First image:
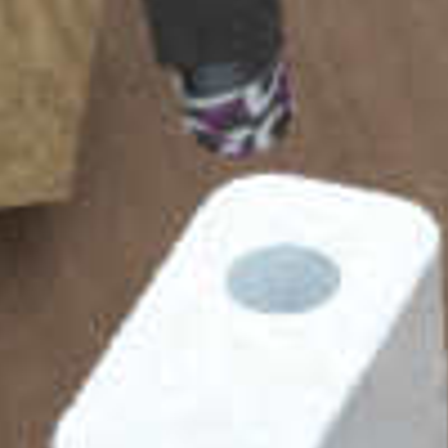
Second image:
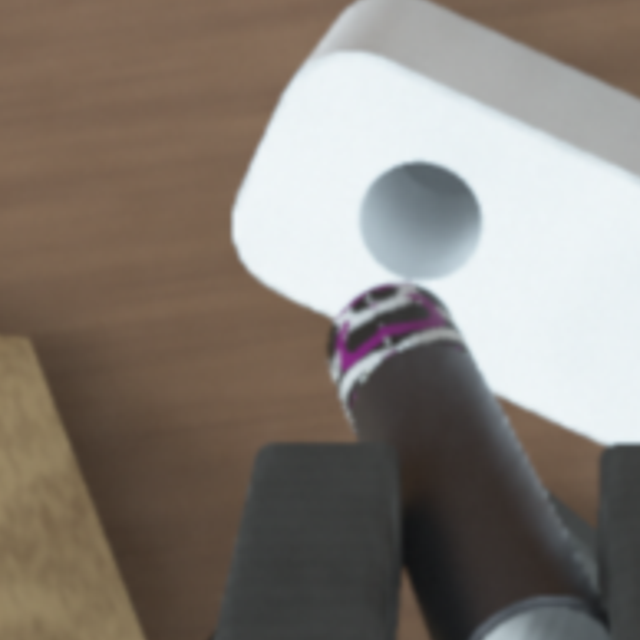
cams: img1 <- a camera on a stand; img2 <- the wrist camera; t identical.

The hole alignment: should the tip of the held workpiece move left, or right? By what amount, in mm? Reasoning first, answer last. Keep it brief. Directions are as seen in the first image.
Tip at [239, 112], hole at [282, 279]
Gap along the axis ≈ 20.3 mm
Pushed straight in, it lands at [250, 281]
Its miss has a component of 32.1 px left
Scale that way ≈ 10.42 px/mm
Offset = 32.1 / 10.42 = 3.1 mm
Answer: Right, 3.1 mm
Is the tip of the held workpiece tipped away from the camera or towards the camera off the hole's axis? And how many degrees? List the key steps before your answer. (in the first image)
Tip at [239, 112]
10 mm back along its center line: [225, 52]
If it were straight, that would be at [233, 26]
The difference has a component of 20.6 px towards the camera
At about 6.29 px/mm, that's 20.6 / 6.29 = 3.3 mm
Its rear end leans asin(3.3 / 10) = 19° that way, so its tip points away from the camera
Answer: Away, 19 deg
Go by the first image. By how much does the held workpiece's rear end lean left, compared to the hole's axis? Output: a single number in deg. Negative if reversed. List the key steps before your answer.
Tip at [239, 112]
10 mm back along its center line: [225, 52]
If it were straight, that would be at [233, 26]
The difference has a component of 9.3 px left
At about 10.75 px/mm, that's 9.3 / 10.75 = 0.9 mm
Its rear end leans asin(0.9 / 10) = 5° that way, so its tip points right
Answer: 5
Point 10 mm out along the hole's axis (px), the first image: [277, 196]
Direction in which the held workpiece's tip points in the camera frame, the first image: [0.17, 0.58, 0.80]
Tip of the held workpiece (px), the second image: [391, 339]
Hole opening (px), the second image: [420, 221]
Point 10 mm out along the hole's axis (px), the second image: [406, 259]
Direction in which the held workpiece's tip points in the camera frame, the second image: [-0.25, -0.25, 0.94]
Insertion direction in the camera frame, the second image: [0.08, -0.16, 0.98]
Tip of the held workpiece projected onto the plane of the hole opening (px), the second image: [421, 254]
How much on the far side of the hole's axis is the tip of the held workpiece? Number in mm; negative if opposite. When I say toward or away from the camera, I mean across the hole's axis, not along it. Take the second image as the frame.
2.9
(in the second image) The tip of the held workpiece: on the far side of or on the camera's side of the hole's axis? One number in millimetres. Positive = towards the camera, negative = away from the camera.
-2.9
